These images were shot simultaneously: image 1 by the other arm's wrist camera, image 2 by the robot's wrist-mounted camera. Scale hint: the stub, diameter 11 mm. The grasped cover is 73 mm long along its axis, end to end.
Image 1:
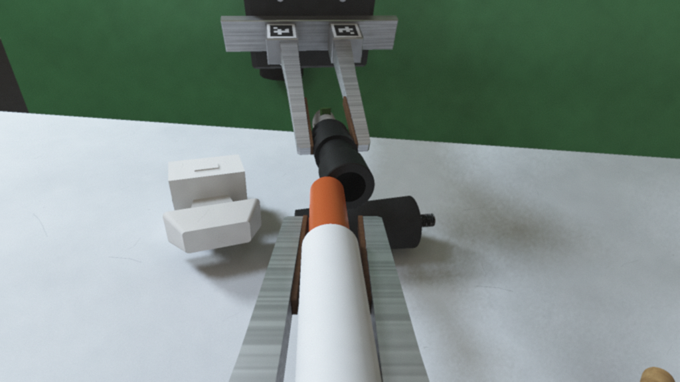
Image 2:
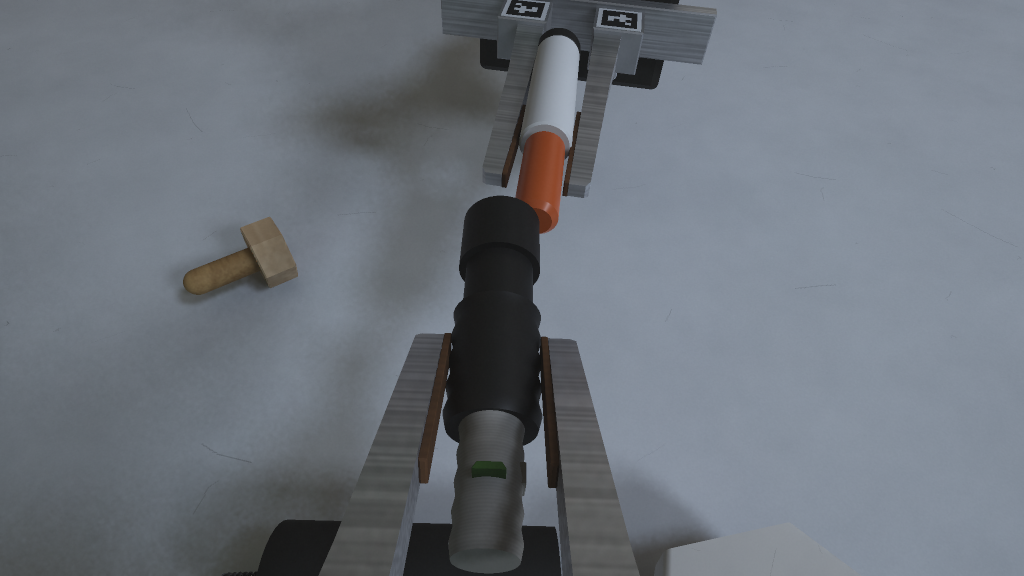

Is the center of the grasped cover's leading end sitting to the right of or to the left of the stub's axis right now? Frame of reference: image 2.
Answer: Left
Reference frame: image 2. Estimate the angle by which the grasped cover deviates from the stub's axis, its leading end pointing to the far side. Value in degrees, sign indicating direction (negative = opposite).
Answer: -0.4
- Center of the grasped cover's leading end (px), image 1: [349, 187]
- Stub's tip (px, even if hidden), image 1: [326, 189]
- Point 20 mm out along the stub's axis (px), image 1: [325, 164]
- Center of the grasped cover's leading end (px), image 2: [501, 223]
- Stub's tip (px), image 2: [534, 221]
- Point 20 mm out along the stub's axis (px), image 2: [525, 284]
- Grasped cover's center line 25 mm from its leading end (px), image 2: [497, 308]
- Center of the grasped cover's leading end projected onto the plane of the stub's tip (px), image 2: [502, 218]
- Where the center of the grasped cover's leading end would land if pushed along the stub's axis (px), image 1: [349, 189]
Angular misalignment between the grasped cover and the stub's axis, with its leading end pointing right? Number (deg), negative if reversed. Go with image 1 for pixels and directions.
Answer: 5.7
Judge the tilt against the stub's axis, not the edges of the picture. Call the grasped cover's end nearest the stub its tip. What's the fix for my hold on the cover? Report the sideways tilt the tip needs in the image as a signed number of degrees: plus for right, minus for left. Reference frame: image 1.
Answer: -5.7°
